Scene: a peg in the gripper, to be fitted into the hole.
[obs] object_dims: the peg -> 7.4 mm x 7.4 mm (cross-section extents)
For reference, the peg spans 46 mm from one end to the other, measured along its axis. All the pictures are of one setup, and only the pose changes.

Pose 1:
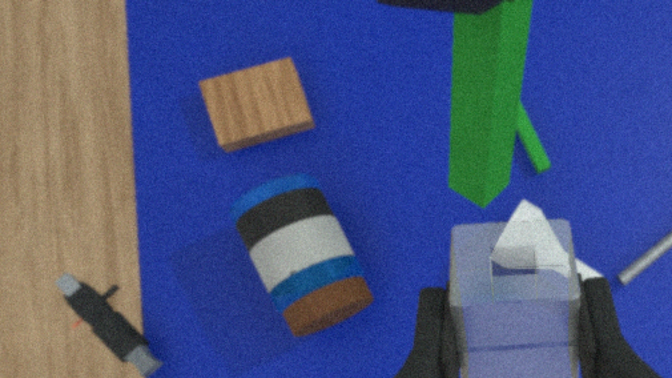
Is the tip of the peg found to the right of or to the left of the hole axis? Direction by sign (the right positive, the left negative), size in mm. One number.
-4.8
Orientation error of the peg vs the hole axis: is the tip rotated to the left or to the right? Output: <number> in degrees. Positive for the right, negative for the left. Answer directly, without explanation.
-7
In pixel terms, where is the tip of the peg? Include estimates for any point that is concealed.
[478, 185]
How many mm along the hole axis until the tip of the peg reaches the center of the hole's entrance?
11.5 mm

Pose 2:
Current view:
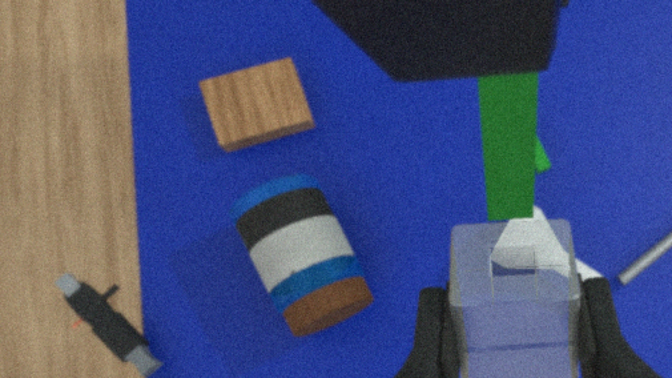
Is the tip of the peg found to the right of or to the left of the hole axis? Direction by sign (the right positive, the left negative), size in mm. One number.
0.0
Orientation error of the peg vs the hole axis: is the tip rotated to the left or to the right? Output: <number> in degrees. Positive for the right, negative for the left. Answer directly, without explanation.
-1
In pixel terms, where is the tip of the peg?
[509, 199]
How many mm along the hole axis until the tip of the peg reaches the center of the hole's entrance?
12.6 mm

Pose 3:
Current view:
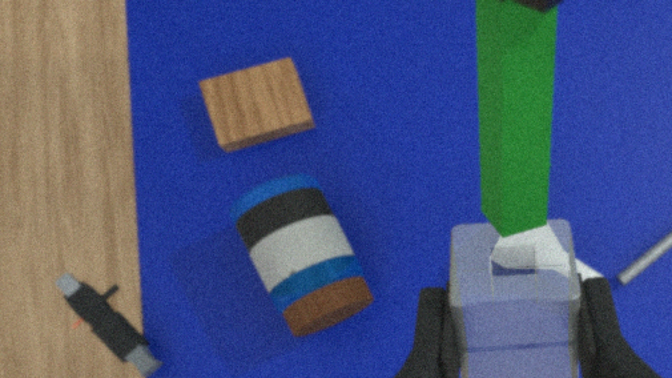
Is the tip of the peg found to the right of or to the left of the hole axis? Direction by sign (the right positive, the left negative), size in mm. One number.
0.6
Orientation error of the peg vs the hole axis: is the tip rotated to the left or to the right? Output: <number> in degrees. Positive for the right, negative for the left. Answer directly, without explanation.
-3
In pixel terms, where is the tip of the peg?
[513, 218]
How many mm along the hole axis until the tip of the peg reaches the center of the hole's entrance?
16.2 mm

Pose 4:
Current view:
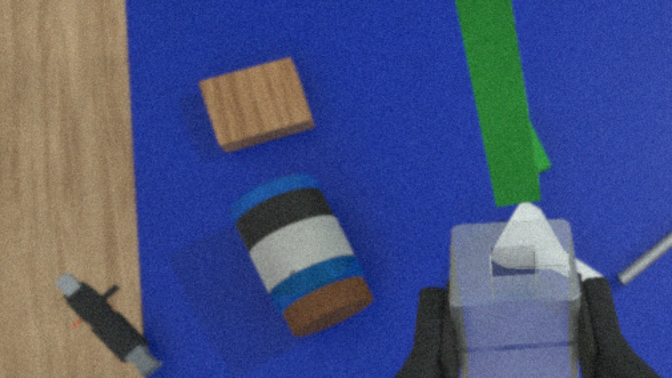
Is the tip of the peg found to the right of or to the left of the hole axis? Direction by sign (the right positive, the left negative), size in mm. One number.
1.5
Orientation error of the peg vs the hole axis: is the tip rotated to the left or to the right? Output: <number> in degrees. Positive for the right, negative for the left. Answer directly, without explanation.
6
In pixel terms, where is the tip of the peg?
[517, 192]
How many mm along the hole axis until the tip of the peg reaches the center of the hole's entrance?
12.5 mm

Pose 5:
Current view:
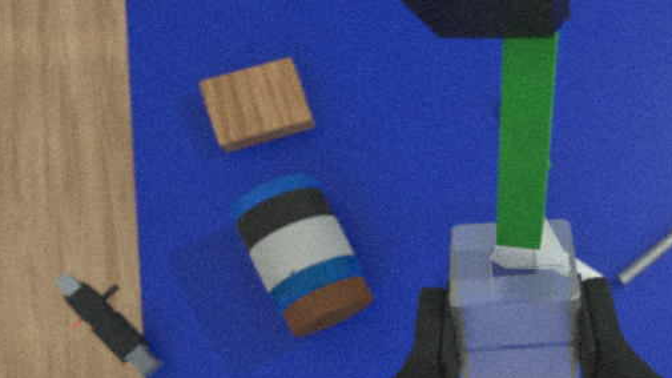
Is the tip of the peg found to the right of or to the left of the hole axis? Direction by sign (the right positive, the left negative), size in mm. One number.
1.5
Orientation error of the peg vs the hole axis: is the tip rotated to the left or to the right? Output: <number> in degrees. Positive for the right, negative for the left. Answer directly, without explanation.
-5
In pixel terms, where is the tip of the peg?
[520, 237]
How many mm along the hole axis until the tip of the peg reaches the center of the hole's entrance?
5.5 mm

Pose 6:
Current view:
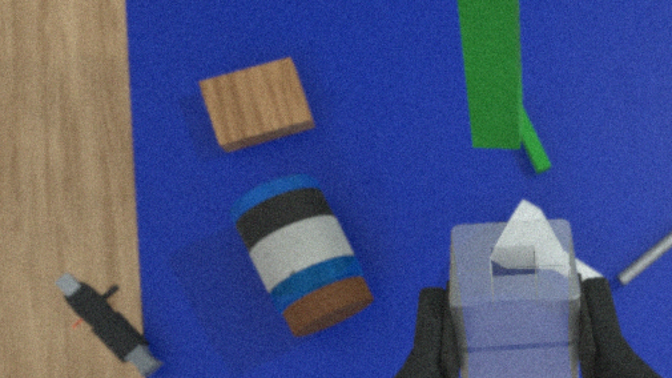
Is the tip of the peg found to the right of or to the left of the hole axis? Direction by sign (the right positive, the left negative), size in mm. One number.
-1.0
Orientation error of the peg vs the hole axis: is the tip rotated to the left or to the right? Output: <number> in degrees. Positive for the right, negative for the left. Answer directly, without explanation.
0
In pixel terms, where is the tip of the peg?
[498, 133]
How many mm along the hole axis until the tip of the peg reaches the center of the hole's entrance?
22.2 mm
